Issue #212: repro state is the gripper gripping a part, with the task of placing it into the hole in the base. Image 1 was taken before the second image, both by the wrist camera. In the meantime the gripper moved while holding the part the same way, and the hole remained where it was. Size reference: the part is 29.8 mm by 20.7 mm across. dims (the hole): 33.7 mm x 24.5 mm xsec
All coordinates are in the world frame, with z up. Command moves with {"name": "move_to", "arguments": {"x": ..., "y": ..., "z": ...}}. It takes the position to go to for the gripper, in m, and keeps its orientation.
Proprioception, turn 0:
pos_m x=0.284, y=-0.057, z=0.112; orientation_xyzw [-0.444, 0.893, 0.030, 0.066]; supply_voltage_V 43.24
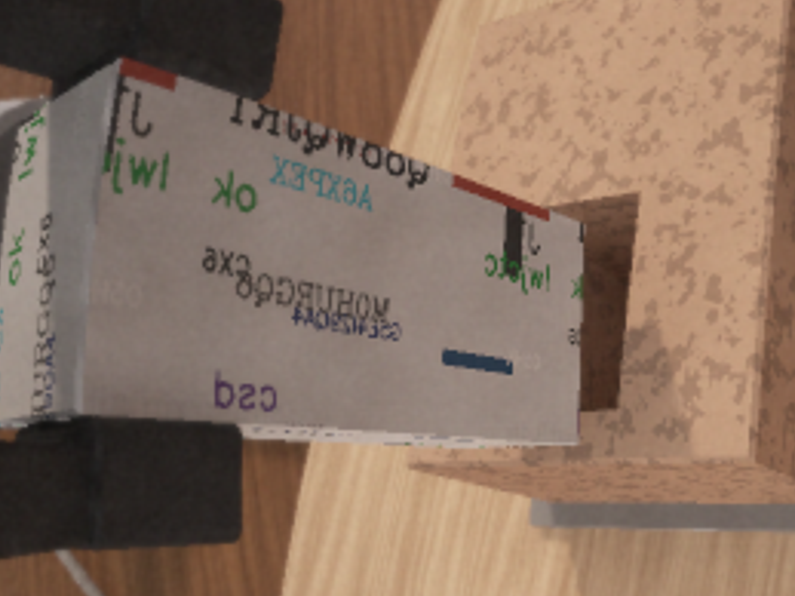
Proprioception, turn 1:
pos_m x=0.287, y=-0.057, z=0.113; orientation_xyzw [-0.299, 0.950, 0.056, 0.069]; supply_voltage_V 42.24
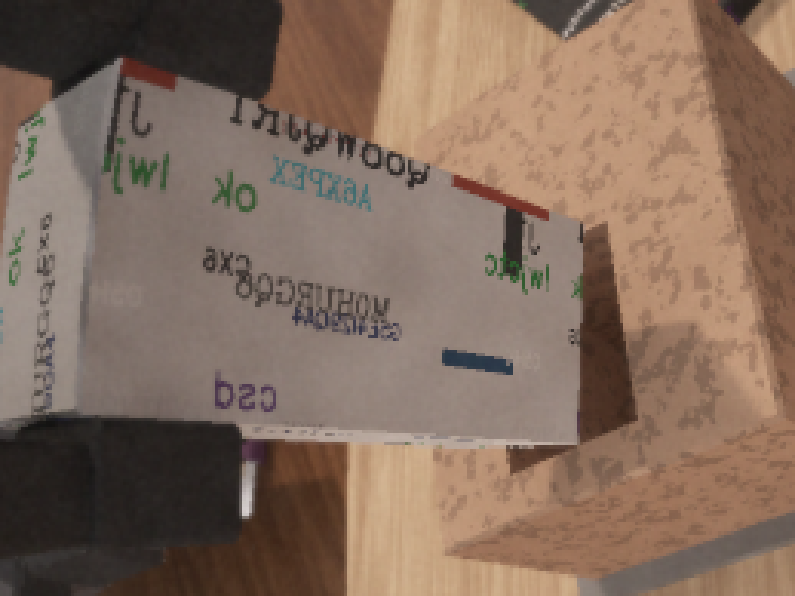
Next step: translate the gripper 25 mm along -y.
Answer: {"name": "move_to", "arguments": {"x": 0.287, "y": -0.082, "z": 0.113}}
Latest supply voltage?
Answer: 42.24 V
